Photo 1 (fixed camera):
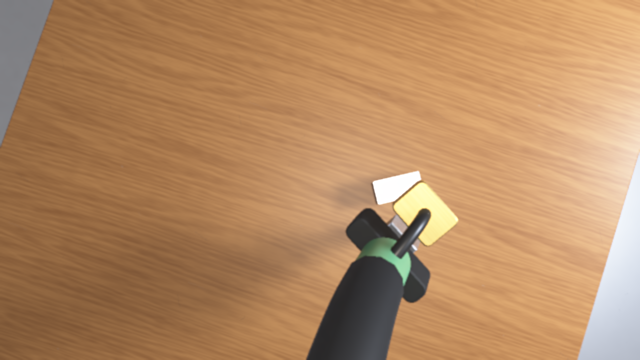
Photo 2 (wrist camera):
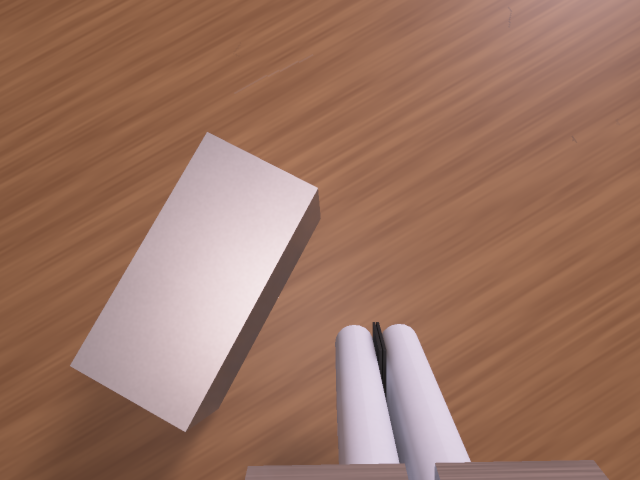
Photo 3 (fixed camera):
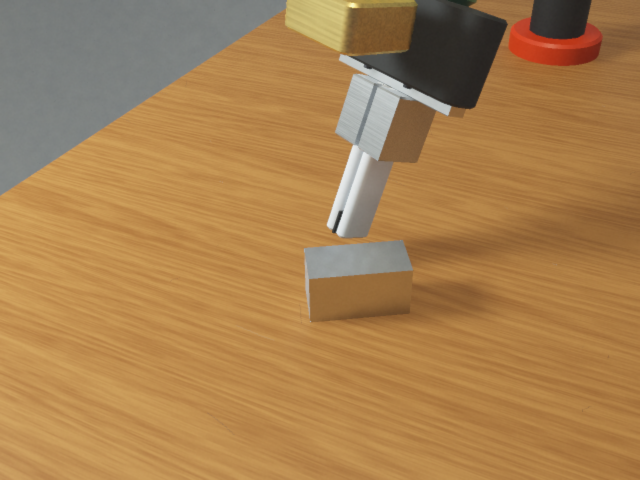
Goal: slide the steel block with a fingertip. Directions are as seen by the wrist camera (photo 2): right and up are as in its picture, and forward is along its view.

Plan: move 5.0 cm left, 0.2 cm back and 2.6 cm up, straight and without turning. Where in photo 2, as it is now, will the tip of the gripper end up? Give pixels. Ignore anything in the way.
(153, 254)

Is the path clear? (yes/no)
no

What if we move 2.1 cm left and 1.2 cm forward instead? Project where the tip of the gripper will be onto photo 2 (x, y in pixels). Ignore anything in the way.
(287, 357)

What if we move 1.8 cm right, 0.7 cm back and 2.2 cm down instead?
(462, 478)

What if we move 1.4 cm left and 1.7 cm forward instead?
(315, 354)

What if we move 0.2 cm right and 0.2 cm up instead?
(386, 359)
